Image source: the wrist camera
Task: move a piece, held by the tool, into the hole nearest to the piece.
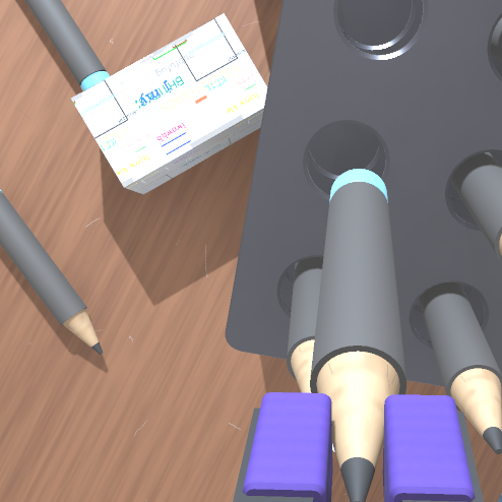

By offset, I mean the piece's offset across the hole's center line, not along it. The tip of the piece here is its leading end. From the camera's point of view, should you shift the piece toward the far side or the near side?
The near side
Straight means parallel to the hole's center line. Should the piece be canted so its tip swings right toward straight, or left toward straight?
Left
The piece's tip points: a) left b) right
b
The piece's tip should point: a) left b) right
a
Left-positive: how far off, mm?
-2.0 mm
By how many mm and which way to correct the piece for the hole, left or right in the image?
2.0 mm left
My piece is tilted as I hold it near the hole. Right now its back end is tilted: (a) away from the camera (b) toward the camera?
a
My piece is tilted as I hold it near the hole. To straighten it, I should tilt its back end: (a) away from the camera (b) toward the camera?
b
